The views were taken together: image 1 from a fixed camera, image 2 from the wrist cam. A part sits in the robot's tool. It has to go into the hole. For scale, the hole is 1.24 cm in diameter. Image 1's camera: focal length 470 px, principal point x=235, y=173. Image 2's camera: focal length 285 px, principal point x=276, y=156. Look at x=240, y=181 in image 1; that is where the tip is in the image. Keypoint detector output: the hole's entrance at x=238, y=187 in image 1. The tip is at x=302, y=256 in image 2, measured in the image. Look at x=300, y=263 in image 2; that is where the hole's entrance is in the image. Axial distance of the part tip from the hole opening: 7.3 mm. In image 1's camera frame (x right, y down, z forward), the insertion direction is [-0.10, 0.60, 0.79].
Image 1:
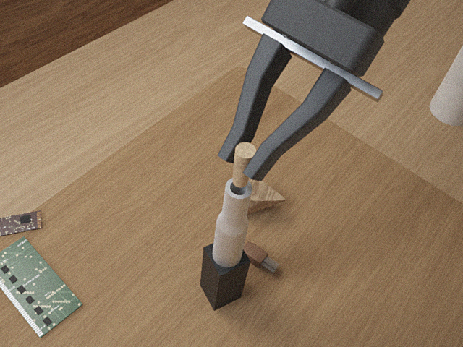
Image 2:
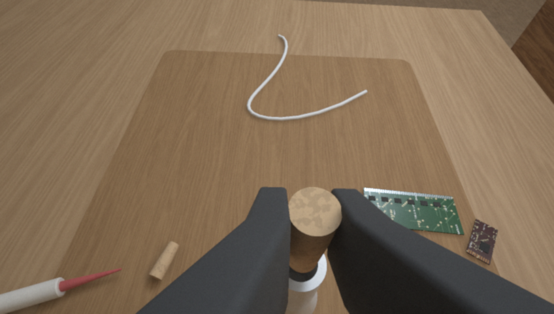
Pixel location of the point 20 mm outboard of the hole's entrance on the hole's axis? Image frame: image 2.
x=306, y=241

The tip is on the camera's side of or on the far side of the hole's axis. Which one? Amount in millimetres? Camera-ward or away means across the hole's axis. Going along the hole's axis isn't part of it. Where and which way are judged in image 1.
0.1 mm to the far side

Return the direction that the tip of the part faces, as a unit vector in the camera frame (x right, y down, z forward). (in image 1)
[-0.10, 0.60, 0.79]

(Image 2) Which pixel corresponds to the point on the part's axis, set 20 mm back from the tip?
x=309, y=231

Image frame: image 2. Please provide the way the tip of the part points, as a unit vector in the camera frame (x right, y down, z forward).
[-0.02, 0.61, 0.79]

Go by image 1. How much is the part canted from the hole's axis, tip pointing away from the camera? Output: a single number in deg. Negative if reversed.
0

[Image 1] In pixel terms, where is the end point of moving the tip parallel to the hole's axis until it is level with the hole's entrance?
x=239, y=187

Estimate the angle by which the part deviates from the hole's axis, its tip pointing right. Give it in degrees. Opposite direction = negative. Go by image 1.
0

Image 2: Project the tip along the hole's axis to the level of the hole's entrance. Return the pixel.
x=300, y=263

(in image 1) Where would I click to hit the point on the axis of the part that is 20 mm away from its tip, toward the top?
x=243, y=162

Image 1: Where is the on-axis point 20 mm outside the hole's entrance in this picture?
x=242, y=169

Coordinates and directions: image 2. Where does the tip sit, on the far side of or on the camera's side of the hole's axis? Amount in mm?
0.1 mm to the camera's side
